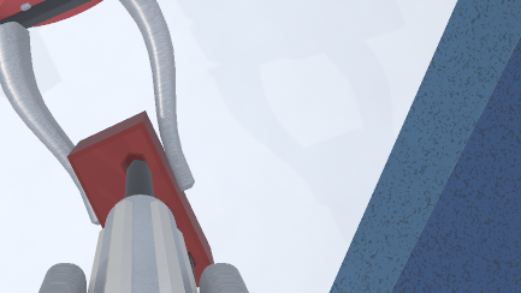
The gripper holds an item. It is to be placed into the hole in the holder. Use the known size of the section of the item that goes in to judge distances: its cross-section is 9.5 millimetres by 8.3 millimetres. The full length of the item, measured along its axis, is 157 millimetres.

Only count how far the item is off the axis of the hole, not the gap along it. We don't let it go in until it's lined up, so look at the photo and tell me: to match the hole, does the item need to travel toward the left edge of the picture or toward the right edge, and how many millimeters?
Toward the left edge, 2.0 mm
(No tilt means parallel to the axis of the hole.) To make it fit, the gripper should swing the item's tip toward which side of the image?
Right
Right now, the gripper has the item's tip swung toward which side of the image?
Left
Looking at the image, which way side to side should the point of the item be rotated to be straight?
Right
